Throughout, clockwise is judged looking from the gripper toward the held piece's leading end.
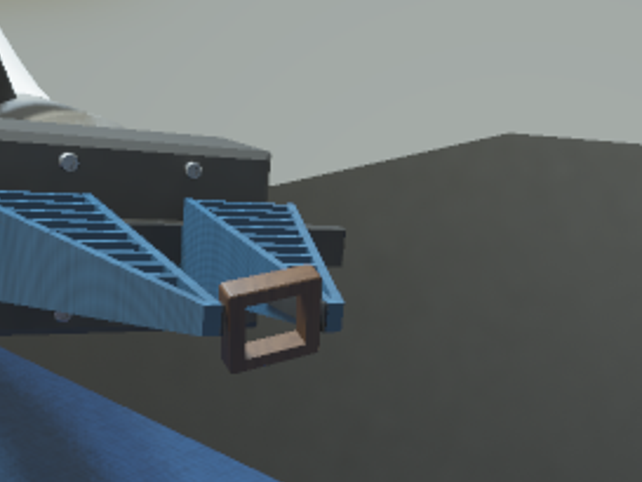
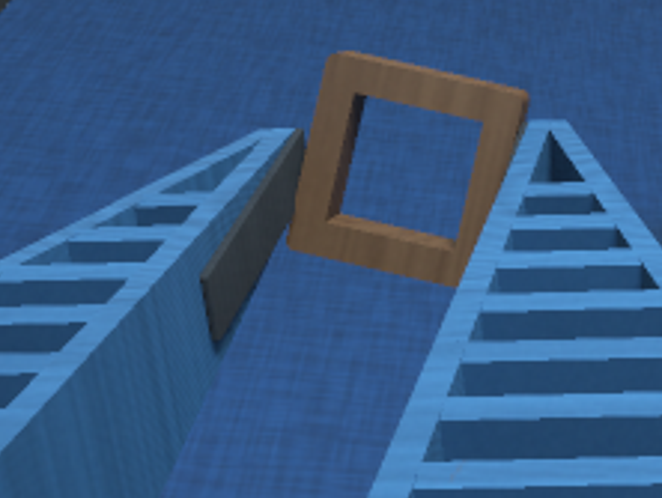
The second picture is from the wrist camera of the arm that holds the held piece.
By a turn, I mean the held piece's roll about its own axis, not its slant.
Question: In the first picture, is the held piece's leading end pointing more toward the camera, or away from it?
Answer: toward
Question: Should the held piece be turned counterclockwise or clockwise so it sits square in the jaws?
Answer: counterclockwise
